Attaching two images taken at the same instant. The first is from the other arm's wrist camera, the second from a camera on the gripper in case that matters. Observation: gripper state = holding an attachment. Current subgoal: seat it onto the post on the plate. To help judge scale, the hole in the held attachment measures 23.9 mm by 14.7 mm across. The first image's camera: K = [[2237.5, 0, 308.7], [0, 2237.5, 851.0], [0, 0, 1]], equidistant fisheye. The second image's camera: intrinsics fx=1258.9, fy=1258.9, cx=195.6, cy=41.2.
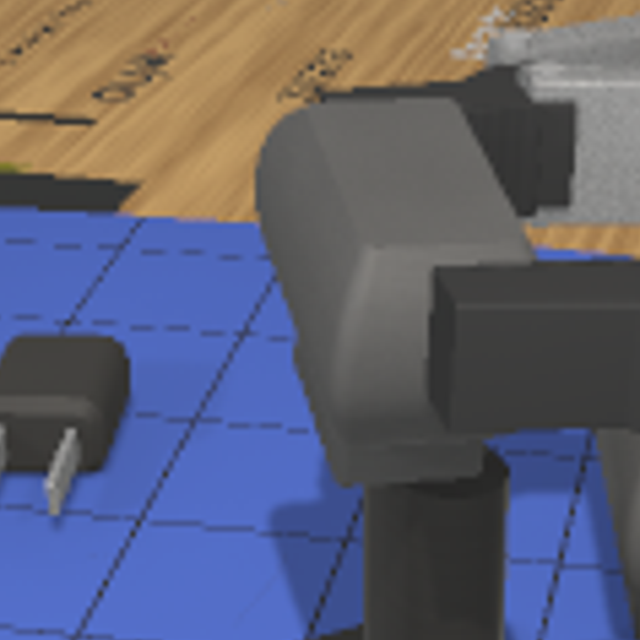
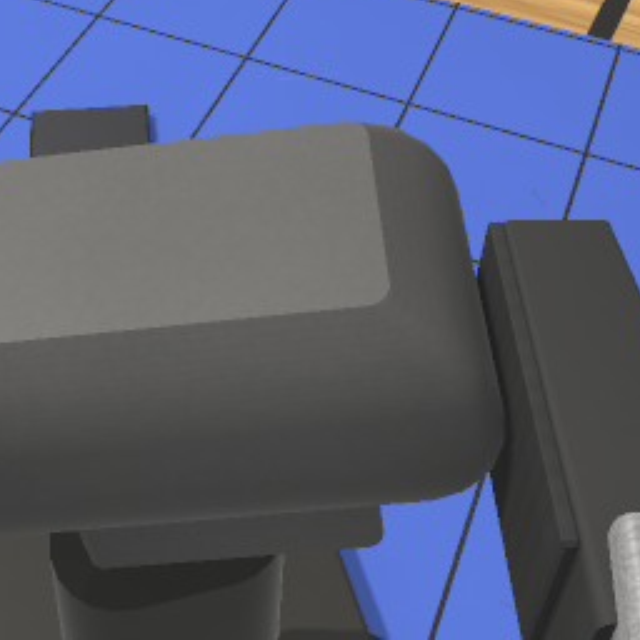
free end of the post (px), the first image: (435, 453)
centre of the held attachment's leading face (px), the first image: (384, 416)
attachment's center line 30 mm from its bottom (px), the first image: (405, 221)
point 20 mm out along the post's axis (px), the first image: (437, 314)
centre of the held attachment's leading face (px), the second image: (233, 467)
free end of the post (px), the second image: (168, 529)
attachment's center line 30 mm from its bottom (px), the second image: (182, 284)
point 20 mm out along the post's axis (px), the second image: (163, 407)
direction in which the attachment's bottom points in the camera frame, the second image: [0.16, 0.74, 0.65]
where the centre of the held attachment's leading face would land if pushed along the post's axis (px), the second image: (233, 482)
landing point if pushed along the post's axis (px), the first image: (384, 434)
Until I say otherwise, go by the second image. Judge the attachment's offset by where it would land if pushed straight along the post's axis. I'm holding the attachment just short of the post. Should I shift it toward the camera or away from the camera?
I should shift it toward the camera.
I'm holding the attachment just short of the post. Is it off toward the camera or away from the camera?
It's off away from the camera.
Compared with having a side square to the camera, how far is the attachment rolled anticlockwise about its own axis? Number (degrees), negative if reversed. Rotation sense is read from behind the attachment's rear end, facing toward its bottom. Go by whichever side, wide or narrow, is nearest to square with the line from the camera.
-13
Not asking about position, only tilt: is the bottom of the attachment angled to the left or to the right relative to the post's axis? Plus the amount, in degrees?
right, 9 degrees
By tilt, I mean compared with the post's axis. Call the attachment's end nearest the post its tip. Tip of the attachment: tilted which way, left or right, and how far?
9° to the right
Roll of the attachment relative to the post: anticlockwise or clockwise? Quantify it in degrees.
clockwise, 15 degrees
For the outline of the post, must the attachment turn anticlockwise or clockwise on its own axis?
anticlockwise
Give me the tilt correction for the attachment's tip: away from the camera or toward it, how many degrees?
Toward the camera, 3°
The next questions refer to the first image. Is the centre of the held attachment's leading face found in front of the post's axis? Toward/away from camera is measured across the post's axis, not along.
no
